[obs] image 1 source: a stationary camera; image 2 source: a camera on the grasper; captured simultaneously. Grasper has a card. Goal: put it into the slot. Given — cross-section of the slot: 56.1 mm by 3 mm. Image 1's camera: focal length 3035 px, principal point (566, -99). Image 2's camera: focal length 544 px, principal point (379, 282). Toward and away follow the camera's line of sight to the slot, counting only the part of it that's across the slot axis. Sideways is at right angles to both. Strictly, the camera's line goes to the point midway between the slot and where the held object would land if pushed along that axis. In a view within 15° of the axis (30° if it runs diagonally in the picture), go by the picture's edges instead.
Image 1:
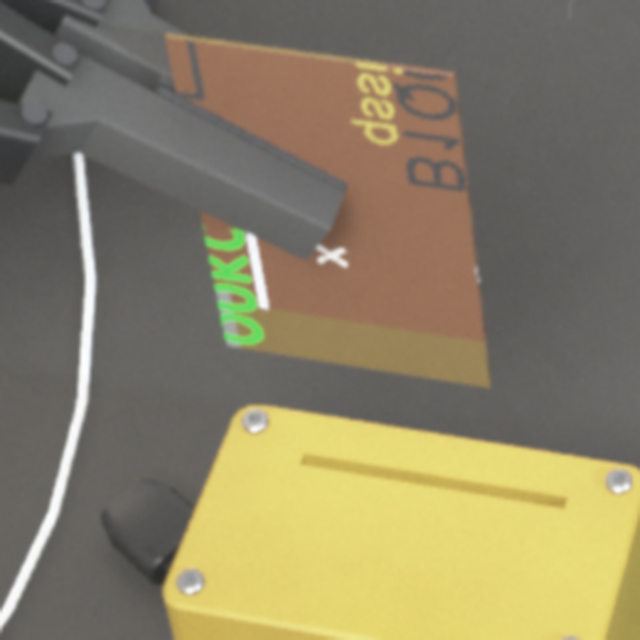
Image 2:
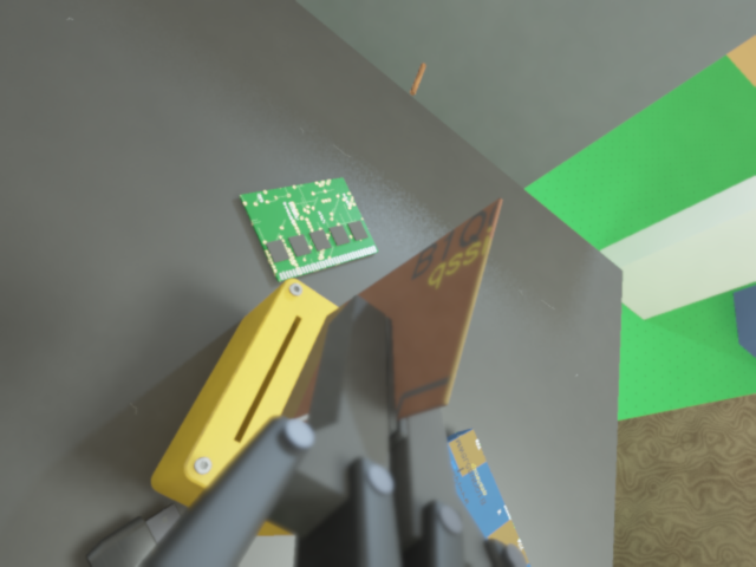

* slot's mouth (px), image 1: (432, 480)
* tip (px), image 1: (357, 365)
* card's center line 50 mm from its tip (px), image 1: (330, 191)
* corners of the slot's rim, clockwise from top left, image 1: (303, 453), (568, 497), (564, 509), (299, 464)
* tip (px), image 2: (296, 382)
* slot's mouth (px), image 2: (270, 374)
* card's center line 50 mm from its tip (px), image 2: (381, 337)
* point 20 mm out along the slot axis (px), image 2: (292, 360)
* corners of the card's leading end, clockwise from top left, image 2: (324, 318), (326, 320), (262, 457), (260, 456)
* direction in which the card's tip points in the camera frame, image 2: [-0.54, 0.36, 0.76]
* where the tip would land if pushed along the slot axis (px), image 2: (257, 402)
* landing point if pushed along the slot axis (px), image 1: (374, 472)
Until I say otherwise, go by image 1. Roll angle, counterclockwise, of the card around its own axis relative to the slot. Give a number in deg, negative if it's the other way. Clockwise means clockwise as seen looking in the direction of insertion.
0
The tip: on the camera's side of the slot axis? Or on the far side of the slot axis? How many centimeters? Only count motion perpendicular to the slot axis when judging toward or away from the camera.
far side, 0.45 cm
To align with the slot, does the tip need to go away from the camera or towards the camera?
towards
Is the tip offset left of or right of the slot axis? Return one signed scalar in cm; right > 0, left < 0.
-1.14
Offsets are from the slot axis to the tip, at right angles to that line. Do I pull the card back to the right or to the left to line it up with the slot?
right
